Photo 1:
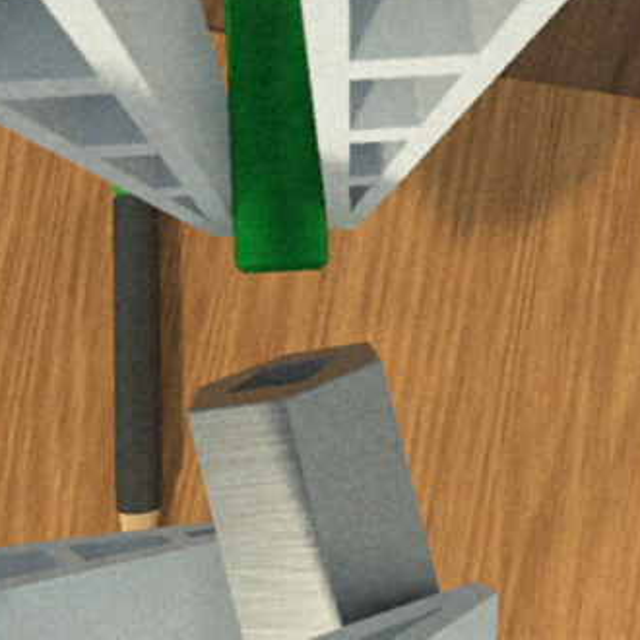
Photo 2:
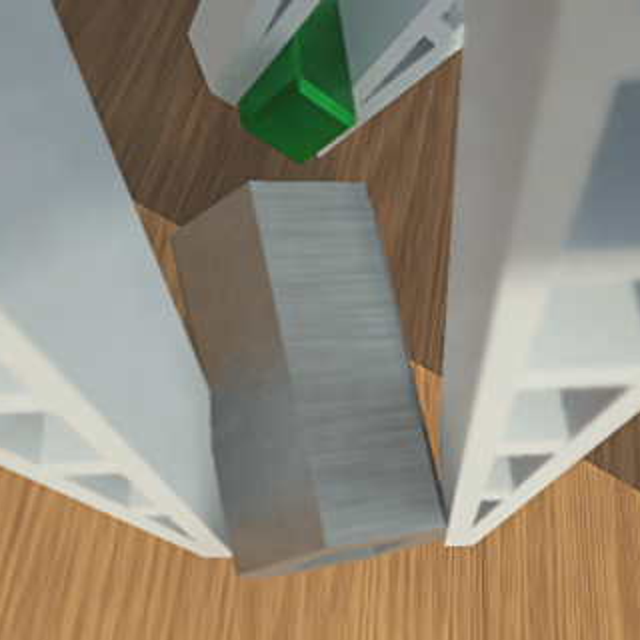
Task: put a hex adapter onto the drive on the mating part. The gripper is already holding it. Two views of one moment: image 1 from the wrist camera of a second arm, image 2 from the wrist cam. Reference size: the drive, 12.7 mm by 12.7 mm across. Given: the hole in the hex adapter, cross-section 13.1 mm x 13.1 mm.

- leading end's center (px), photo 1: (284, 373)
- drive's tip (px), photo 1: (283, 271)
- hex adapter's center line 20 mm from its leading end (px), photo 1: (318, 506)
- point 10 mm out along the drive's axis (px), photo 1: (286, 342)
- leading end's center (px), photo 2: (280, 232)
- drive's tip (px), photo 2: (300, 129)
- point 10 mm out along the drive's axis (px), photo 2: (307, 184)
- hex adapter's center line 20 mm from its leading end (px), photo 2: (308, 362)
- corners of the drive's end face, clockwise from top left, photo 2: (248, 132), (299, 89), (351, 127), (301, 165)
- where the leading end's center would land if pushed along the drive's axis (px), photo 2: (270, 149)
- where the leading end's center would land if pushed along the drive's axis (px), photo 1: (280, 270)
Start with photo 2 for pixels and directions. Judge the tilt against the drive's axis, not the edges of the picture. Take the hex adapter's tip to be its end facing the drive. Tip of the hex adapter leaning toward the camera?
Yes
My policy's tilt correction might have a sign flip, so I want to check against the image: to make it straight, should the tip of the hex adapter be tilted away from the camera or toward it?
The tip should be tilted away from the camera.
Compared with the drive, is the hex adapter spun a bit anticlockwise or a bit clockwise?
anticlockwise
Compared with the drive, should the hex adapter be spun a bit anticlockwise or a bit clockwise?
clockwise
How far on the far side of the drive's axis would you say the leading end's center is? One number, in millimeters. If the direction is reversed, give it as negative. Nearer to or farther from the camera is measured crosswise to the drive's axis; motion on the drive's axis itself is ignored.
+3
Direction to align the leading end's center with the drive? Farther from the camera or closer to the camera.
closer
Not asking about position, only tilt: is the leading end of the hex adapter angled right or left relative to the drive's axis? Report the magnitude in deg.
5° left
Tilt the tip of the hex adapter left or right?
Right
